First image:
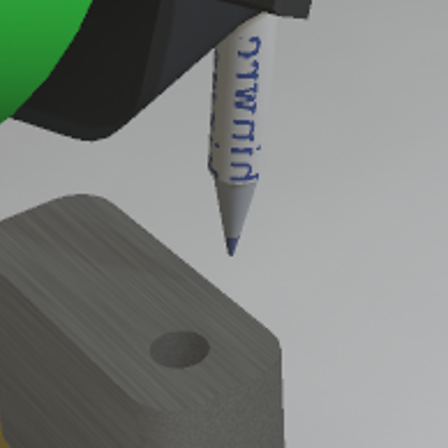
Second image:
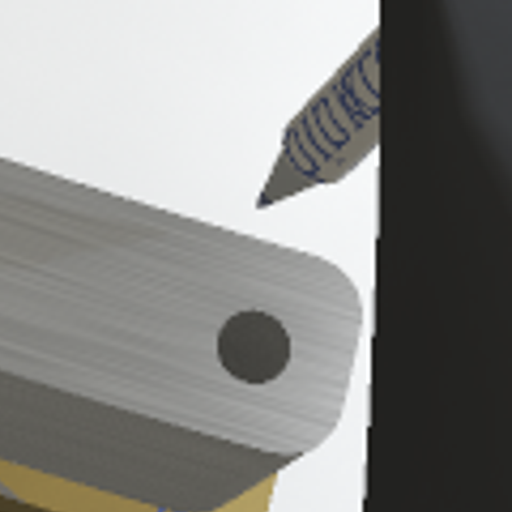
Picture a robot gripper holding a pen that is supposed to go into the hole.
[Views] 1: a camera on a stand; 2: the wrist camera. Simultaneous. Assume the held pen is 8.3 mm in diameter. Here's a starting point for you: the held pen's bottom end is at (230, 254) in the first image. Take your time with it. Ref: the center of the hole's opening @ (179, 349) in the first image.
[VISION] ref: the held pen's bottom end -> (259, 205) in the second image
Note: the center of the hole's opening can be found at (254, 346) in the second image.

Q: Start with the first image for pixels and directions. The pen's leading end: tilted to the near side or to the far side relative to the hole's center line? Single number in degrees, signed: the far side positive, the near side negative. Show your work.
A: Leading end at (230, 254)
30 mm back along its center line: (242, 83)
If it were straight, that would be at (221, 77)
The difference has a component of 5.5 px to the near side
At about 3.48 px/mm, that's 5.5 / 3.48 = 1.6 mm
Its back end leans asin(1.6 / 30) = 3° that way, so its leading end points to the far side
Answer: +3

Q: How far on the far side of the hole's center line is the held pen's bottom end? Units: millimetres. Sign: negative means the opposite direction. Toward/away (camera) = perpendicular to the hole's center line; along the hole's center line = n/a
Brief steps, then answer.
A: The first image: leading end at (230, 254), hole at (179, 349)
The second image: leading end at (259, 205), hole at (254, 346)
Let g be the gap along the axis, d the offset away from the first image's camera, and s the offset to the right in the first image
s ≈ 8.3 mm
In the first image it looks 13.2 mm out along the axis: 0.79 g + 0.61 d - 0.01 s = 13.2
In the second image it looks -11.2 mm across the axis (down is positive): -1.0 d + 0.01 s = -11.2
Solving: g = 8.1 mm, d = 11.3 mm
Answer: +11.3

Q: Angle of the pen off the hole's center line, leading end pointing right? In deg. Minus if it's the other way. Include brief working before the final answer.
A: Leading end at (230, 254)
30 mm back along its center line: (242, 83)
If it were straight, that would be at (221, 77)
The difference has a component of 20.0 px right
At about 7.14 px/mm, that's 20.0 / 7.14 = 2.8 mm
Its back end leans asin(2.8 / 30) = 5° that way, so its leading end points left
Answer: -5
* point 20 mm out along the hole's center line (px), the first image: (171, 234)
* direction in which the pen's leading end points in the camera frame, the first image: [-0.05, 0.86, 0.50]
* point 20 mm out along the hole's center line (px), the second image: (313, 291)
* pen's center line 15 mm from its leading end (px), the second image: (316, 150)
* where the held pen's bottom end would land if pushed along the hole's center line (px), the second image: (238, 230)
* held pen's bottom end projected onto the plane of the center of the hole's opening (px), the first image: (233, 299)
